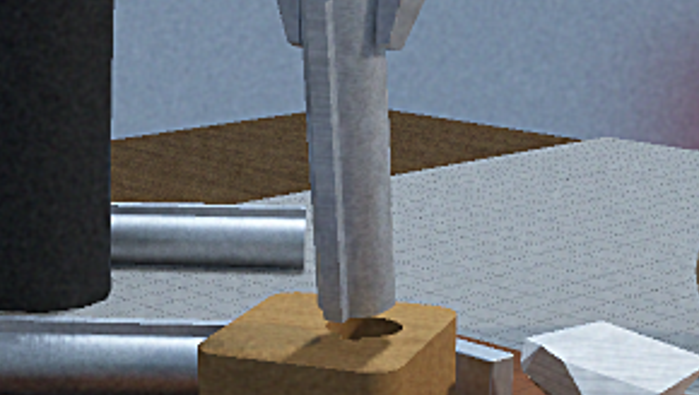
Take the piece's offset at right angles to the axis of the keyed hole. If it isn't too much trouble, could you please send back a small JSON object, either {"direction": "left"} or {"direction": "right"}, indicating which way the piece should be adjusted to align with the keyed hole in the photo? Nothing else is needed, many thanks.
{"direction": "right"}
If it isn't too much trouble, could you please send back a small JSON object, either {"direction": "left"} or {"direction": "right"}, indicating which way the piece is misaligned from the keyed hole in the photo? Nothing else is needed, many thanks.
{"direction": "left"}
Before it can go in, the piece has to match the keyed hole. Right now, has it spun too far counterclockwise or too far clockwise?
clockwise
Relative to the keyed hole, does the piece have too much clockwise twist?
Yes.
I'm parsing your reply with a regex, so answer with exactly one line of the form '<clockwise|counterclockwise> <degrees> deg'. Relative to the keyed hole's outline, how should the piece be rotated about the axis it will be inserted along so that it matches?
counterclockwise 8 deg
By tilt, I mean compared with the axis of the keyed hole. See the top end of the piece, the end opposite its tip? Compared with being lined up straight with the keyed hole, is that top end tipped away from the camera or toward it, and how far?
Toward the camera, 10 degrees.
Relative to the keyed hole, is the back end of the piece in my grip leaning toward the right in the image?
No
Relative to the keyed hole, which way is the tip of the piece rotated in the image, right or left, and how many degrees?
Right, 3 degrees
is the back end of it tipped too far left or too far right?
left
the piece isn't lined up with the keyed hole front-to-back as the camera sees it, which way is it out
forward, toward the camera
